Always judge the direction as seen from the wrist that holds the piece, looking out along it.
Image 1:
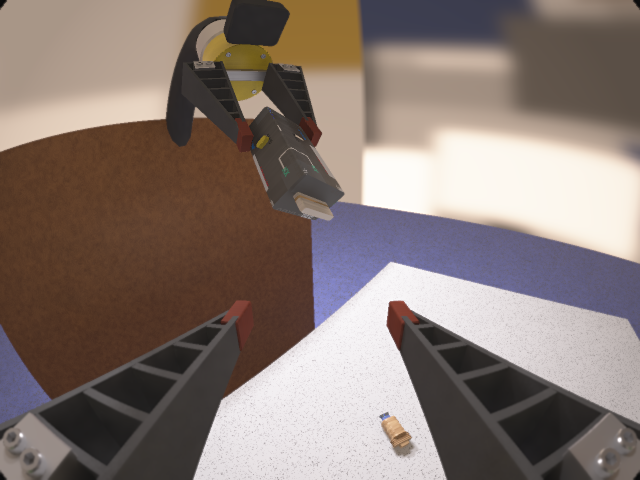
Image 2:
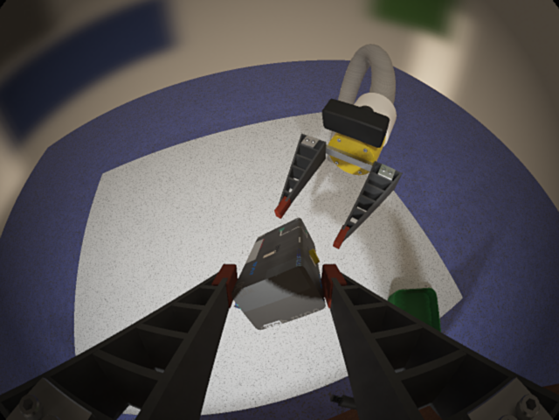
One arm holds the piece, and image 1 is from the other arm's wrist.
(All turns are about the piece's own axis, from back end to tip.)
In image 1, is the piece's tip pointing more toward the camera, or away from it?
toward
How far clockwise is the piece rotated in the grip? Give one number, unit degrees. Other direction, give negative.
-28
